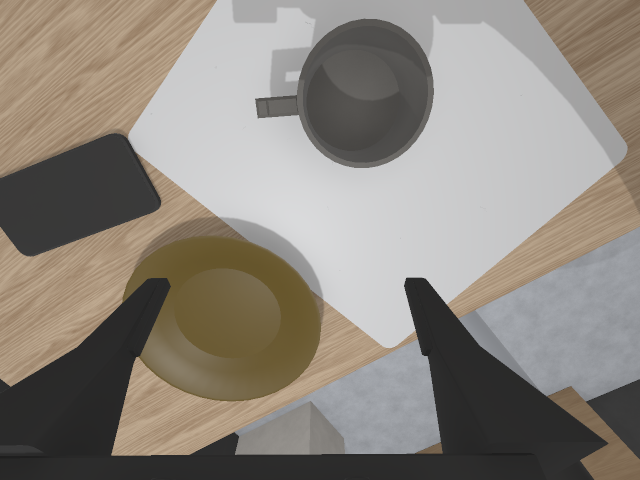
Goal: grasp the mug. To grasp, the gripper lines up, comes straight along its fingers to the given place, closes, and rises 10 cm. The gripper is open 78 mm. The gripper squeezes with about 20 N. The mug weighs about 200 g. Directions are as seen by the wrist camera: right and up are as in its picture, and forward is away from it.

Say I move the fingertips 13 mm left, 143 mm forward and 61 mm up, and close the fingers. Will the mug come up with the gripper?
No.

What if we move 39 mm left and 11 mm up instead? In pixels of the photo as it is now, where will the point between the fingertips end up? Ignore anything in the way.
[169, 248]

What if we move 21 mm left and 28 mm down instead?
[222, 364]

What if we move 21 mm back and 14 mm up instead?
[279, 238]

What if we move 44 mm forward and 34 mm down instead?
[296, 341]
